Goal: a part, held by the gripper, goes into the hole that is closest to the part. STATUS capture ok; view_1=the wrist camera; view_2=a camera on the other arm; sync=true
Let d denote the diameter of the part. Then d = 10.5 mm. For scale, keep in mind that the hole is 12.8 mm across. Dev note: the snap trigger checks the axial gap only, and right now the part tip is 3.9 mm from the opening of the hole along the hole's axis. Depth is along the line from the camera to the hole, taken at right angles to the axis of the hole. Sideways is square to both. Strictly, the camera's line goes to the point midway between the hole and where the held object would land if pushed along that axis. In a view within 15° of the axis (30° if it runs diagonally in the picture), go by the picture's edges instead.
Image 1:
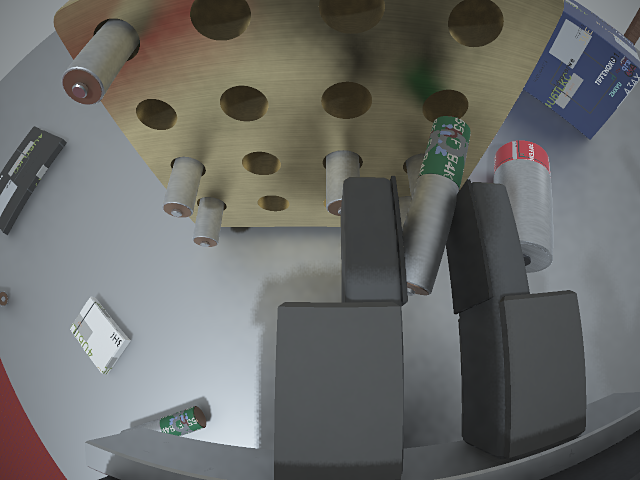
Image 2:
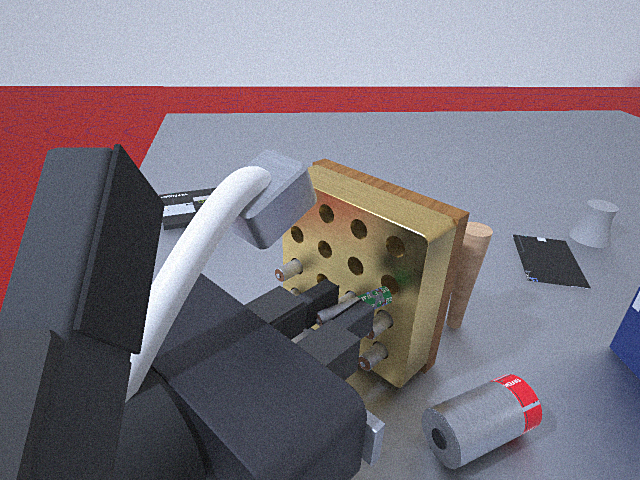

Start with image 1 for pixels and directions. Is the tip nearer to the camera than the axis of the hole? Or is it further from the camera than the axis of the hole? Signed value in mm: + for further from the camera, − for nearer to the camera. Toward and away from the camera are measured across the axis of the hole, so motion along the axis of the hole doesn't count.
4.3

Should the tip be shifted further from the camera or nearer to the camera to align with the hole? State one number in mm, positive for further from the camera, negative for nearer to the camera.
-4.3

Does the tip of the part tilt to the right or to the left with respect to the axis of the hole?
right

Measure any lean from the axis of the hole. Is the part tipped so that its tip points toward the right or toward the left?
Its tip points toward the right.
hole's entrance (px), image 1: (445, 107)
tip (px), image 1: (451, 128)
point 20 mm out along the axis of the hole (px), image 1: (464, 168)
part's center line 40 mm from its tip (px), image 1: (413, 270)
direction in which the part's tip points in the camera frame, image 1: [0.37, -0.90, 0.22]
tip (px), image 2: (387, 294)
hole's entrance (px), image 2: (389, 284)
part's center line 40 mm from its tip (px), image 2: (325, 318)
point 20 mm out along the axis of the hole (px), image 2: (368, 299)
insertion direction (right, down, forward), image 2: [0.70, -0.35, 0.63]
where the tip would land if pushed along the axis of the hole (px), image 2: (391, 291)
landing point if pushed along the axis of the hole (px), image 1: (448, 118)
